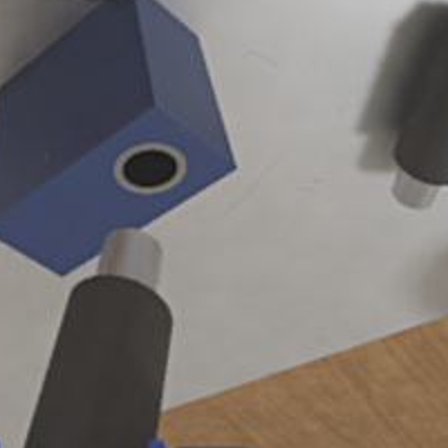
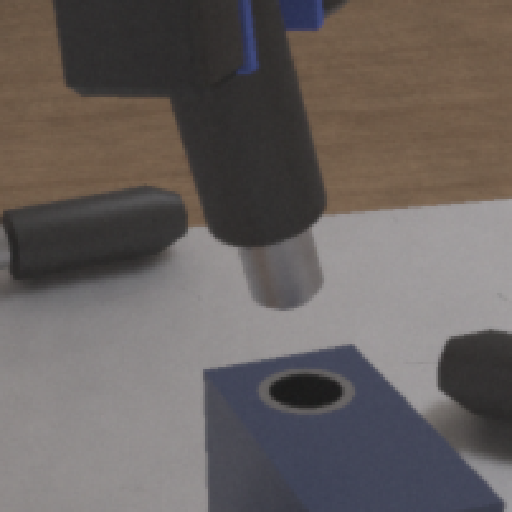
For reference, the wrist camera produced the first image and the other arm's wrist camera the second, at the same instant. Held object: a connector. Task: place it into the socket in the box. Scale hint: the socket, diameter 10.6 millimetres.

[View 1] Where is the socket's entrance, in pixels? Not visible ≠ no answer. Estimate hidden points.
(150, 169)
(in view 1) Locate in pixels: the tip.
(134, 244)
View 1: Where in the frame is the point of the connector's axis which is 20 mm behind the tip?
(112, 347)
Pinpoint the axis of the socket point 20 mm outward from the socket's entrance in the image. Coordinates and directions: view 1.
(164, 260)
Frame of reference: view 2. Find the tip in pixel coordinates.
(289, 294)
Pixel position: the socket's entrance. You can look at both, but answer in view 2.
(306, 391)
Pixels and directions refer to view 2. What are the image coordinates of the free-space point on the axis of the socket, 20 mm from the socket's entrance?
(304, 261)
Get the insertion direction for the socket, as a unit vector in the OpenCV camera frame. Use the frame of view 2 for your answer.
[0.08, 0.92, 0.38]
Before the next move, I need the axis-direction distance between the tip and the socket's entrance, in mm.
17.1
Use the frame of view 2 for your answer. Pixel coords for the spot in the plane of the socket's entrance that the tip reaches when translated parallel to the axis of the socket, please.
(290, 405)
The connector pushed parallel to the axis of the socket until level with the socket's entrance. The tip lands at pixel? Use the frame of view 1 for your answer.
(125, 168)
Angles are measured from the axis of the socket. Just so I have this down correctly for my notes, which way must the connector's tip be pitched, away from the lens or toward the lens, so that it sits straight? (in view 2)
Toward
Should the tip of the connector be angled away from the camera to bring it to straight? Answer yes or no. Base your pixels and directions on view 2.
no
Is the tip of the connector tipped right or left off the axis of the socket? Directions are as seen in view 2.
right
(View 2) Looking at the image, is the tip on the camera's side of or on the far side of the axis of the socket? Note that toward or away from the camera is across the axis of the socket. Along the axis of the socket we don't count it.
camera's side
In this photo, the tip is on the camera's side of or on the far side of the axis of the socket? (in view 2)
camera's side
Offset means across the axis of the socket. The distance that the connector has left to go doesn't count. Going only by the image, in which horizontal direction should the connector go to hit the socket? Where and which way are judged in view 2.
Rightward
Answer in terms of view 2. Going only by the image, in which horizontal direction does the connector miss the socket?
Leftward
